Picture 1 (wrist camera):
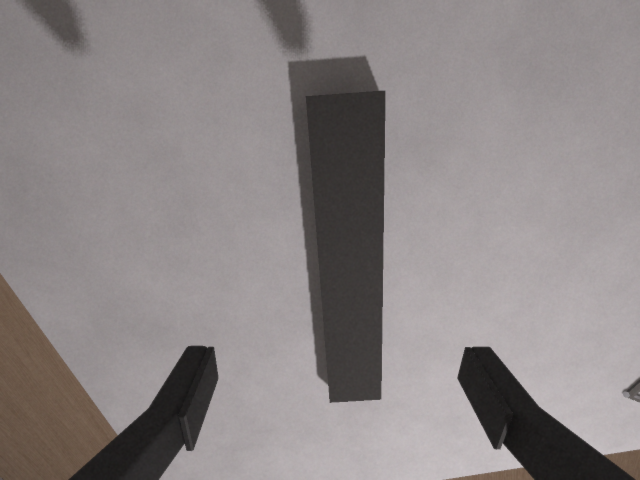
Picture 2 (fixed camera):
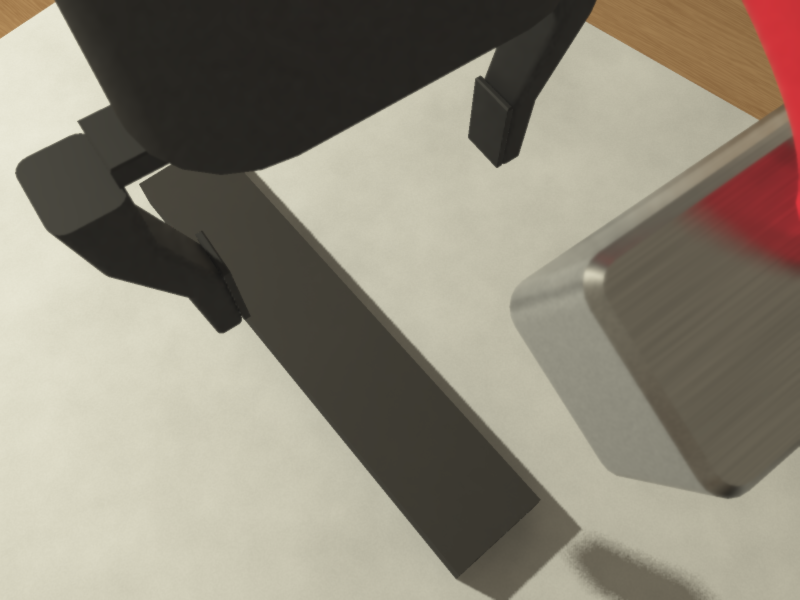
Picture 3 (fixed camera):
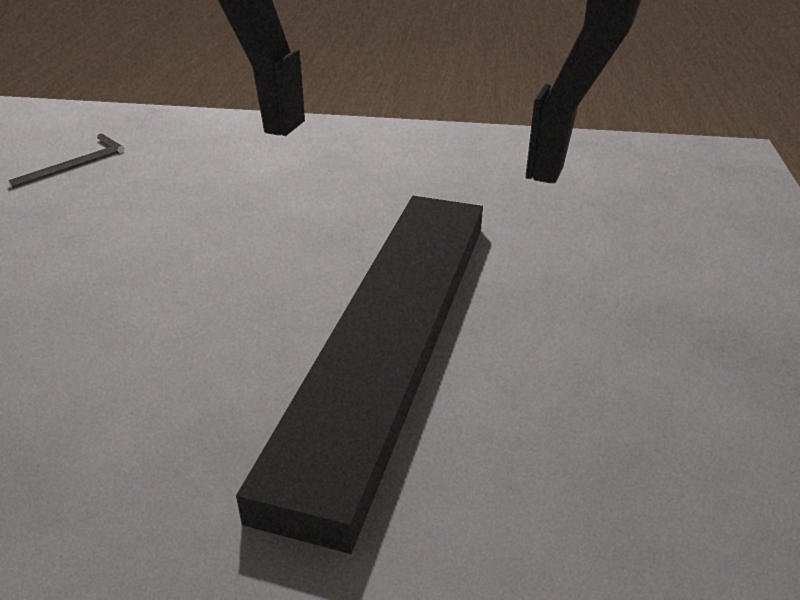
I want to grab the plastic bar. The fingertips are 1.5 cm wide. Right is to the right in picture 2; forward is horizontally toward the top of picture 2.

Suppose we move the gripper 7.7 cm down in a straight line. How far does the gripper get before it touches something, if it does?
All the way
